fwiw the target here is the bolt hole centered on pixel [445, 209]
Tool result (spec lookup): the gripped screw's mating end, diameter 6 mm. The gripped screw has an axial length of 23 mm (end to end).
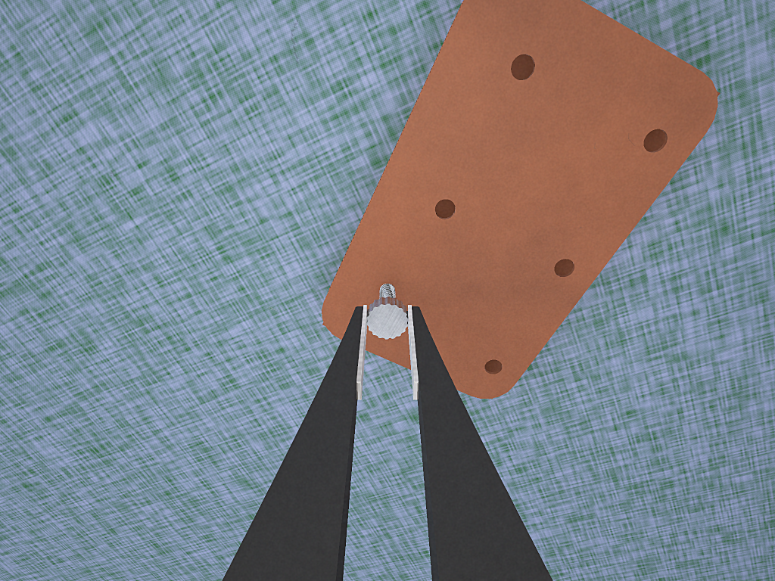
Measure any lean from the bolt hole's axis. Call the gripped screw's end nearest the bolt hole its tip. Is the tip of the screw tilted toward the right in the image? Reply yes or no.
no
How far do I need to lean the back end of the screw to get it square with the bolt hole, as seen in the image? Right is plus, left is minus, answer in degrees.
-3.6°
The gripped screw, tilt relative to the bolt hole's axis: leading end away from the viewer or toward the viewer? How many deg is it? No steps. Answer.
3.4 degrees toward
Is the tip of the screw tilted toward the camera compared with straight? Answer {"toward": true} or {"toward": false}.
{"toward": true}
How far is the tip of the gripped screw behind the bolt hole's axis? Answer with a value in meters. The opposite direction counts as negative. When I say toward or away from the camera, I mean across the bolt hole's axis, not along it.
0.0313
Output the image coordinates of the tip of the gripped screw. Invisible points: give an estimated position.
(387, 289)
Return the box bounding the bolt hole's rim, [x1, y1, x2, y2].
[435, 199, 455, 219]
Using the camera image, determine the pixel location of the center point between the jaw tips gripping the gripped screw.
(387, 312)
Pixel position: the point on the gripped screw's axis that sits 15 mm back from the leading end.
(387, 309)
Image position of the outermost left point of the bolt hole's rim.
(434, 209)
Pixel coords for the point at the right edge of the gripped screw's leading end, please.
(394, 289)
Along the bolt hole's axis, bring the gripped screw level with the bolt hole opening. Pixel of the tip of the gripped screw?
(387, 288)
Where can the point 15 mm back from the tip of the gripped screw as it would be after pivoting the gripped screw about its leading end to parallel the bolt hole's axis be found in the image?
(384, 307)
